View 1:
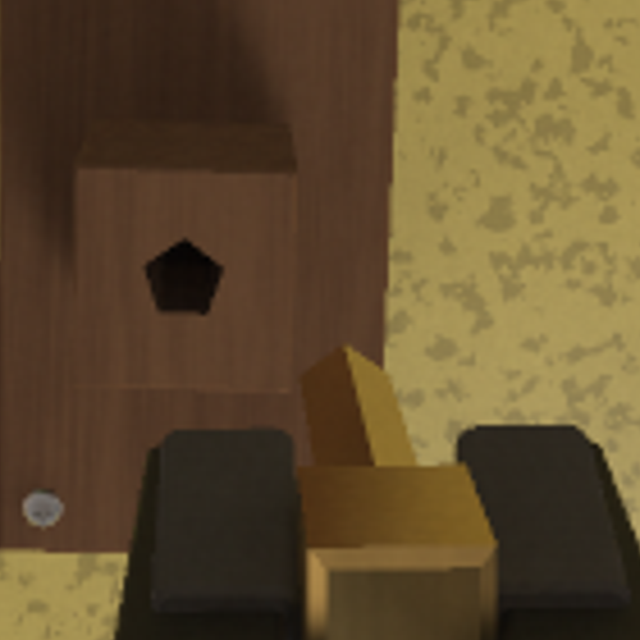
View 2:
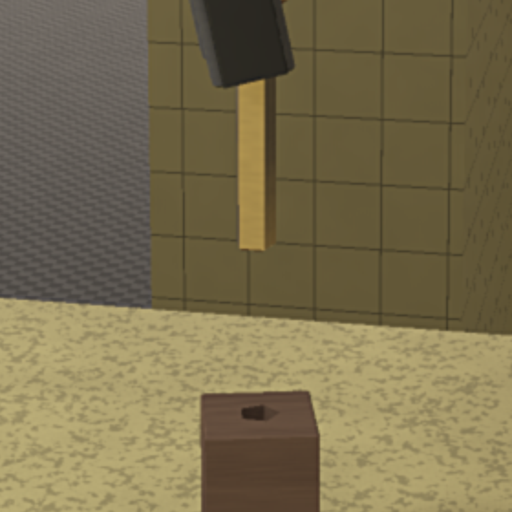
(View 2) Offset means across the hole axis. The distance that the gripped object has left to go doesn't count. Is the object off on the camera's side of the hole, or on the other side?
the camera's side
